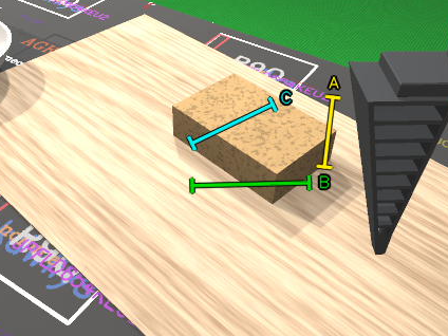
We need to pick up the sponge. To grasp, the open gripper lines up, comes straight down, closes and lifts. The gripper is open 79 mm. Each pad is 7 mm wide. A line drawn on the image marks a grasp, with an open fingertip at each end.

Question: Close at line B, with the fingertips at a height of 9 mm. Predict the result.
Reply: It slips out as the fingers close.
